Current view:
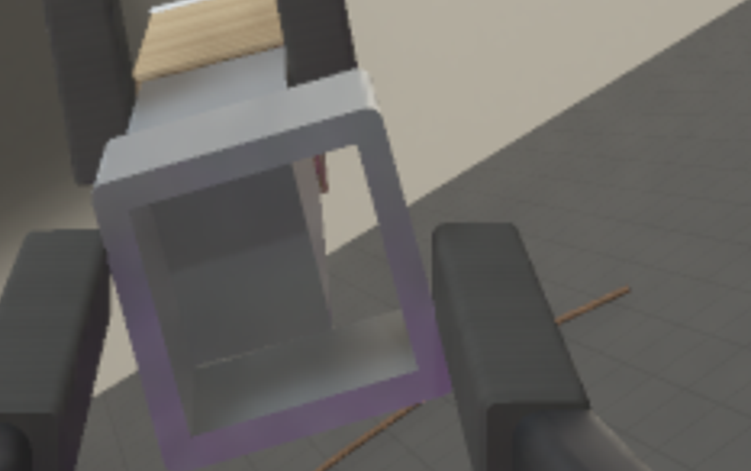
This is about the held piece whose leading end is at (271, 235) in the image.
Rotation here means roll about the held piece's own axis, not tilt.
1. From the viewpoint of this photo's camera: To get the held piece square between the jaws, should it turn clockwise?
Yes

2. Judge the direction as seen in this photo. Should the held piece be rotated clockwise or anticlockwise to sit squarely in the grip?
Clockwise

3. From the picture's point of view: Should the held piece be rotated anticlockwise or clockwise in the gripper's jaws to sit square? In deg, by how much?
15 degrees clockwise
